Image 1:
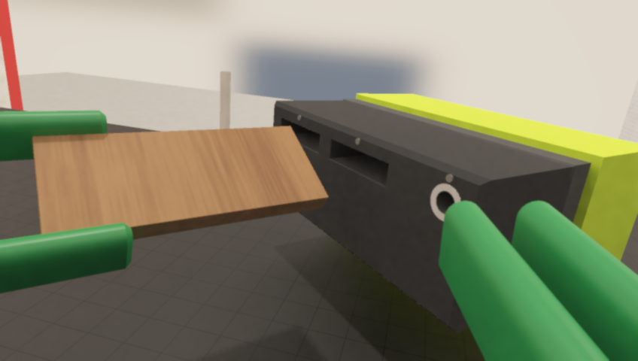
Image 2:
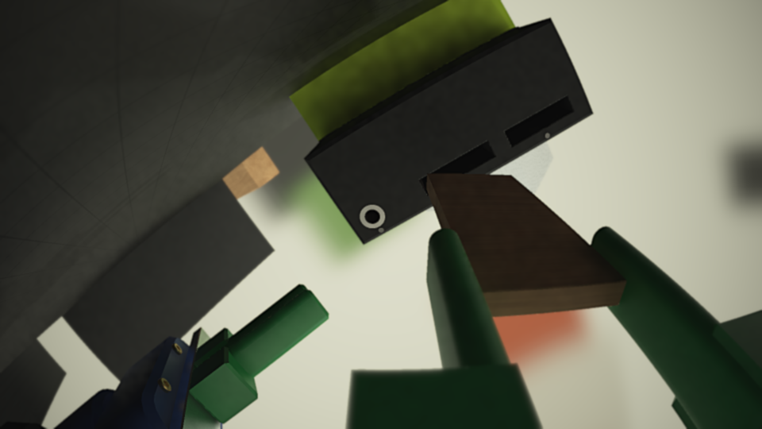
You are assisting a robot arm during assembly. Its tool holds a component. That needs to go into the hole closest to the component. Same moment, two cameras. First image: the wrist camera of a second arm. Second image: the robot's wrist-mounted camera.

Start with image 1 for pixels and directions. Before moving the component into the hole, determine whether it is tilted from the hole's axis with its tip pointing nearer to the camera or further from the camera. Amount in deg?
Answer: 0°
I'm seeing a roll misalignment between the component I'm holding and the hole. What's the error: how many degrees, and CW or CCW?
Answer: 31° CW
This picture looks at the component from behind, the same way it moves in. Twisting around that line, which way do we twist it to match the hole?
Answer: Counterclockwise.
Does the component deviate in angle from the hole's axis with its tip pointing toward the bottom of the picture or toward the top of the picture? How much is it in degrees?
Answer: 0°
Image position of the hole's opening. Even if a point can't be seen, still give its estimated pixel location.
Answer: (355, 161)
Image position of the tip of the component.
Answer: (305, 165)
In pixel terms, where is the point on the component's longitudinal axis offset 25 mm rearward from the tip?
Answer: (225, 173)
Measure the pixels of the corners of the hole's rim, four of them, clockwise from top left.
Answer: (331, 139), (388, 164), (385, 186), (329, 158)
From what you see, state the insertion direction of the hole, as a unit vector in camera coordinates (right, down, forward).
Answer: [0.84, -0.10, 0.53]
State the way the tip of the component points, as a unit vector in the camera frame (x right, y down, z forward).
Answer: [0.84, -0.10, 0.53]
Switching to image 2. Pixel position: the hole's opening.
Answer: (457, 168)
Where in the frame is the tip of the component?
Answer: (469, 181)
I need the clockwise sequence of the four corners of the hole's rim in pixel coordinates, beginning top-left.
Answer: (418, 180), (487, 140), (495, 156), (427, 195)
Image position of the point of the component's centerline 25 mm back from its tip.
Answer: (490, 208)
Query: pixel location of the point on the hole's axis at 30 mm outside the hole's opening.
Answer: (476, 193)
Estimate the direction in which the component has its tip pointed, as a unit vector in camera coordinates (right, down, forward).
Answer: [0.00, -0.36, 0.93]
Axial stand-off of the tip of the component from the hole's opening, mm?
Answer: 18.4 mm
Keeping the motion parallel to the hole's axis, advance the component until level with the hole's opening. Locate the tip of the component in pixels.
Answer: (458, 167)
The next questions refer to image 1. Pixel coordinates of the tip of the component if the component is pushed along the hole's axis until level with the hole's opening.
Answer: (354, 160)
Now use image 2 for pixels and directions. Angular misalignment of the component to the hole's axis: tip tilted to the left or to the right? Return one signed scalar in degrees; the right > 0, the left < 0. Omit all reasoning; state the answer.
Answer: 0
